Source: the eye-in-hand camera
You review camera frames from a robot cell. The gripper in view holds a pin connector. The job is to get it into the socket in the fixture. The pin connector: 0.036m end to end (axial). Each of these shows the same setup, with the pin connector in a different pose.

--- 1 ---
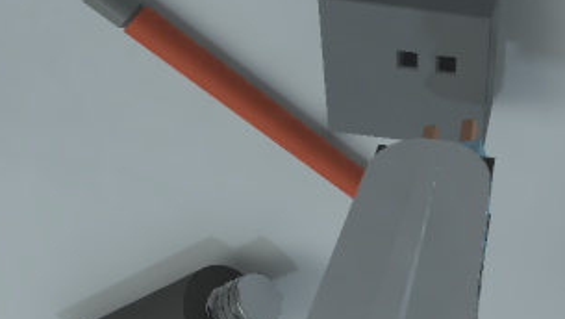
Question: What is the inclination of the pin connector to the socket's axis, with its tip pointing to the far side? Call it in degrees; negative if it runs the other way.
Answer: 0
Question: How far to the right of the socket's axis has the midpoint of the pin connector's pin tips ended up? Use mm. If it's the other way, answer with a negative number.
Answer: 7.9
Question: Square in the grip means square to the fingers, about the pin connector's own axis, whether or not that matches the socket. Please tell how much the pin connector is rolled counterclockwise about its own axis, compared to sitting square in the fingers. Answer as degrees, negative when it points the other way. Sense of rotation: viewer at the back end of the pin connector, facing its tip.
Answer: 18
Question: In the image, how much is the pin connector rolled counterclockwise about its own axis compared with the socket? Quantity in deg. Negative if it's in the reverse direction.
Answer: 18

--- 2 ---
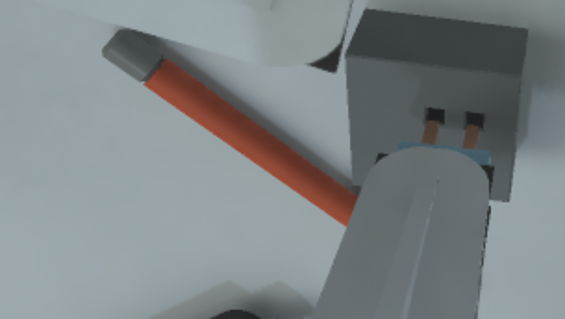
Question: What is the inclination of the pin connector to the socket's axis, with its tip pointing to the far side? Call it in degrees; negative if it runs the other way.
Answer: 0
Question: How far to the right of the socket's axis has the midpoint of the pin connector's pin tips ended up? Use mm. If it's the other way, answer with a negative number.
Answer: 0.0
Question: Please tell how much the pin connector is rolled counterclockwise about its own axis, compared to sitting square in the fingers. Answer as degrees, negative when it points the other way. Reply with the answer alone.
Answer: 0
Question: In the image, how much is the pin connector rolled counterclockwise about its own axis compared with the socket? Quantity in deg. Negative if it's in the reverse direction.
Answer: 0

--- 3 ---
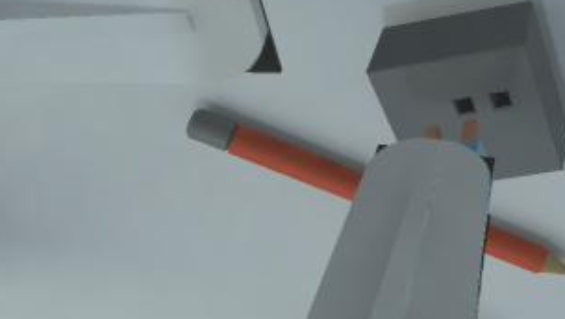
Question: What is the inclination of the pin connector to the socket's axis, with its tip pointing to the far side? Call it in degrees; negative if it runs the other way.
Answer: 0
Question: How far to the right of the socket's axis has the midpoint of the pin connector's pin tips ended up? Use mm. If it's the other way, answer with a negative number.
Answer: -5.0
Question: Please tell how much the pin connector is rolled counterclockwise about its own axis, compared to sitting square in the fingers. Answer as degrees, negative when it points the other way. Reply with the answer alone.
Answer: 21
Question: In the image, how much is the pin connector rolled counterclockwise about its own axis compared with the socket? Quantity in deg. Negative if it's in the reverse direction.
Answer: 2

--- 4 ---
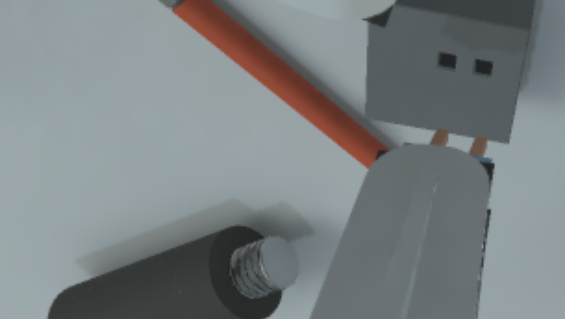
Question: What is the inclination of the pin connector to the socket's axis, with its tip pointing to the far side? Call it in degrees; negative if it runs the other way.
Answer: 8
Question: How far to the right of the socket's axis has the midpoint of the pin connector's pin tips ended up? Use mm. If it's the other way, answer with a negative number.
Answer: 2.6
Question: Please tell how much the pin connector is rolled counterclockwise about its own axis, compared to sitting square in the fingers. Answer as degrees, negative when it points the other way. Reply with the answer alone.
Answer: 0
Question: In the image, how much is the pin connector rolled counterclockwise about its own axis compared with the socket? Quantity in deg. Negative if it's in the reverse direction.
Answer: 4

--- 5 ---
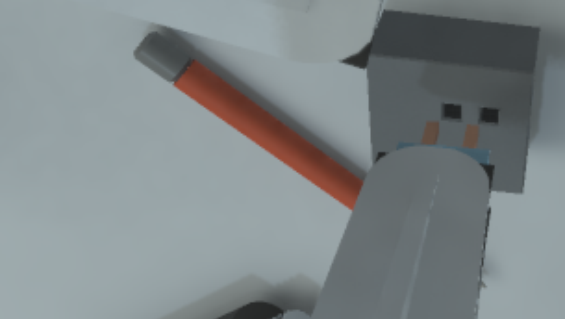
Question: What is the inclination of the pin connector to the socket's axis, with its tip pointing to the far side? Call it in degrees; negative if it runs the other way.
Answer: 0
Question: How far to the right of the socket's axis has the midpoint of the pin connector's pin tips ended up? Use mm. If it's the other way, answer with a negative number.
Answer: -2.9
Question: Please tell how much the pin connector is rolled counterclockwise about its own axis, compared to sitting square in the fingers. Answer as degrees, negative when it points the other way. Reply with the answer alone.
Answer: 2
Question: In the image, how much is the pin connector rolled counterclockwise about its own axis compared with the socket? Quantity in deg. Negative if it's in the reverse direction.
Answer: 1

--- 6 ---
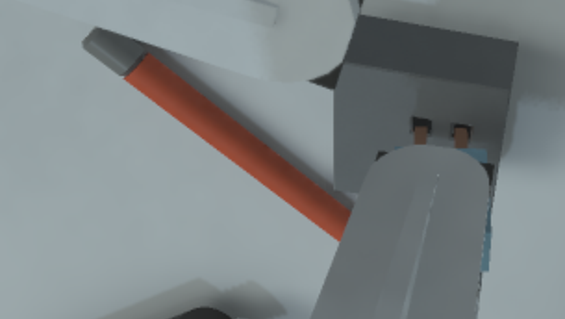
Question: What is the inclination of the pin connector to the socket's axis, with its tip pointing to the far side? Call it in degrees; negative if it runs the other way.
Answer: 5
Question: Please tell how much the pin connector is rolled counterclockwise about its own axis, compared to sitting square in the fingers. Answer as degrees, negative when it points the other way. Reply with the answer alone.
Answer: 0
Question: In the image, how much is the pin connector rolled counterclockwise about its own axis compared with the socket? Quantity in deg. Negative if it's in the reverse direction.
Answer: 3
